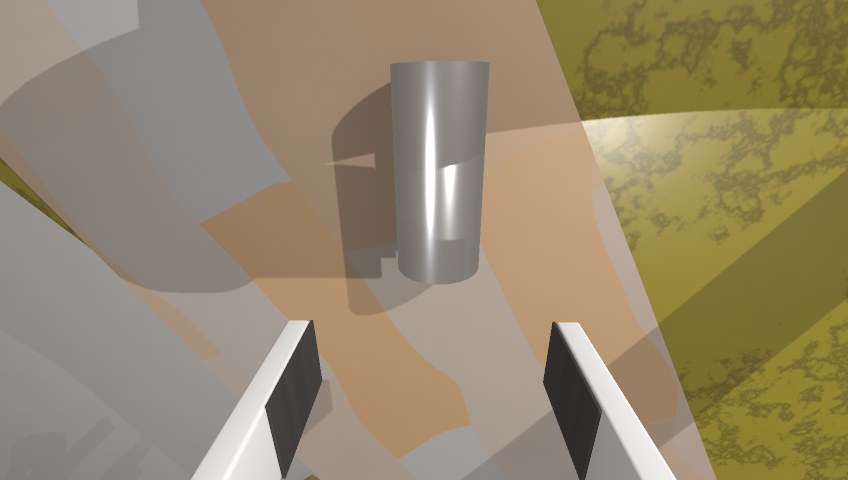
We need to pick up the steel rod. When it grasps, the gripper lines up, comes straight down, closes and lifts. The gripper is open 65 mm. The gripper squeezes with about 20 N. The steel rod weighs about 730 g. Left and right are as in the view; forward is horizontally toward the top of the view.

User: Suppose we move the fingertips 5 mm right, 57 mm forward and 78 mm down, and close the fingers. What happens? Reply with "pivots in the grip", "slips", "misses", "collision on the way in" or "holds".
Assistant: holds

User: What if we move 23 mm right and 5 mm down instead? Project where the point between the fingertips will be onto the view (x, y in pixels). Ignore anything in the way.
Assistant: (509, 342)

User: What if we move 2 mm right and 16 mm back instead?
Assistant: (437, 394)
